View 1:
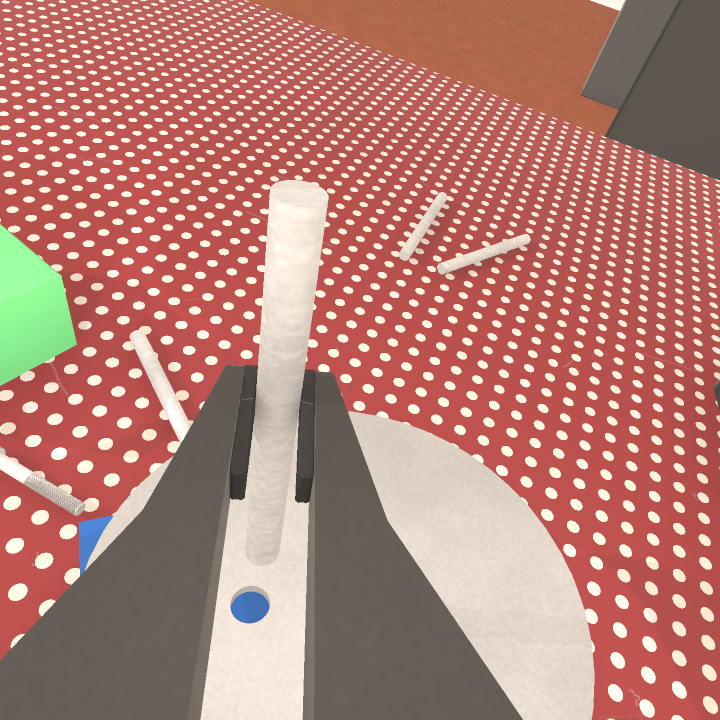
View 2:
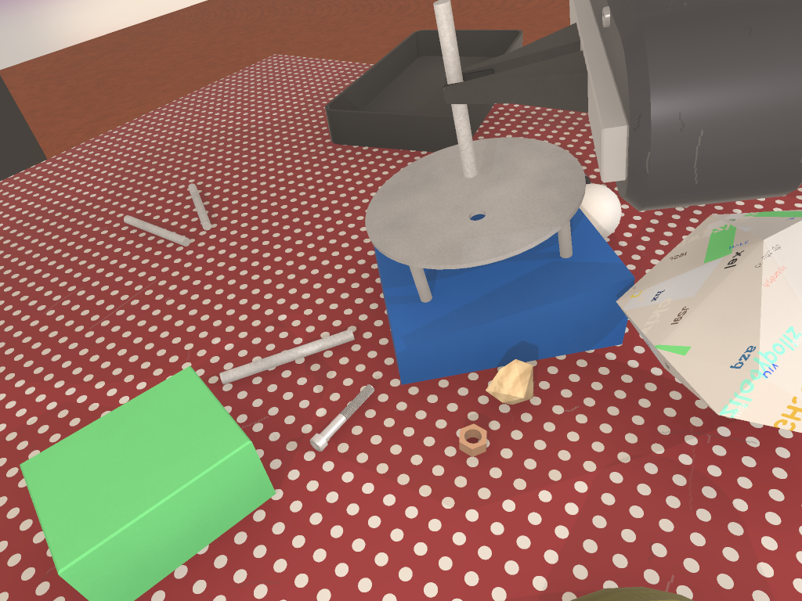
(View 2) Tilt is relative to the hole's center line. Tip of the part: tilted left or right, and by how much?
Left by 2°

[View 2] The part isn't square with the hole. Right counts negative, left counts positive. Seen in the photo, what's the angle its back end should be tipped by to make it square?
2°

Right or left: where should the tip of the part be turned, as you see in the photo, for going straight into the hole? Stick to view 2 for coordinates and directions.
right

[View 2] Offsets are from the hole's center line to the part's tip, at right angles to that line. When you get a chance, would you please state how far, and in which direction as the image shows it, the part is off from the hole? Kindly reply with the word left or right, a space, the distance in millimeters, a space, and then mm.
right 0.9 mm

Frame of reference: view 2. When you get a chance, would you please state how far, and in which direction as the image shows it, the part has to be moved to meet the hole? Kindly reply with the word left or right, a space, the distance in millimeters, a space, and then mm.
left 0.9 mm

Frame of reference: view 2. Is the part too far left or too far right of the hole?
right

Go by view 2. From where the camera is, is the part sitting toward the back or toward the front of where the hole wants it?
back

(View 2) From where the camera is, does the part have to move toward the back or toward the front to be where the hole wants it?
front
